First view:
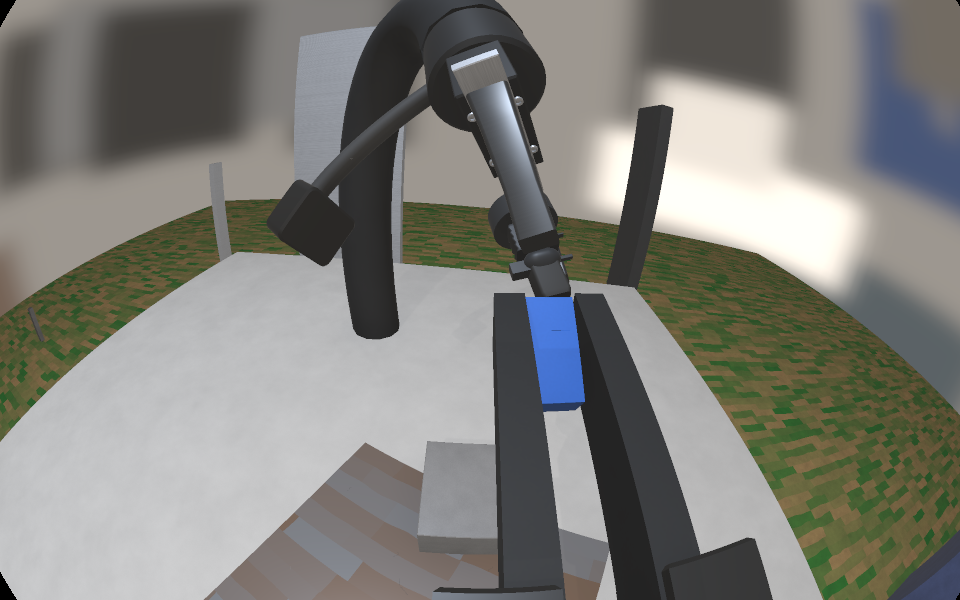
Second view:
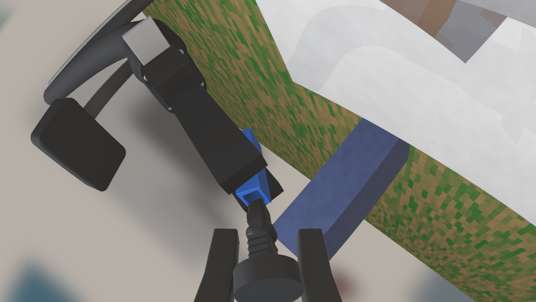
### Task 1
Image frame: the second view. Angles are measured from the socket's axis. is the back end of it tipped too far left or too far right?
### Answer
left
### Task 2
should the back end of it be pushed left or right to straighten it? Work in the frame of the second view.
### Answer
right
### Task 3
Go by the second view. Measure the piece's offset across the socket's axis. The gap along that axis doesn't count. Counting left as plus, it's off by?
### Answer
-1 mm
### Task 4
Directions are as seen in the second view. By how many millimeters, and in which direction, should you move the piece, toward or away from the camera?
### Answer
4 mm toward the camera
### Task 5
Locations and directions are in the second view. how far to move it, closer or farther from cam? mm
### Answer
closer, 4 mm
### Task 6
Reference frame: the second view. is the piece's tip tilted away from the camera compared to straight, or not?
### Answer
yes
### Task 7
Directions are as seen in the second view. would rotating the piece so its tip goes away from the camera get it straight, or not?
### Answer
no
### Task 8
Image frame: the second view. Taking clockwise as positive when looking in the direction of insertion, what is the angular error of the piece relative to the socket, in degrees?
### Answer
4°
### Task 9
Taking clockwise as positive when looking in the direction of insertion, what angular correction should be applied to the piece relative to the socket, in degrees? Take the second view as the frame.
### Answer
-4°
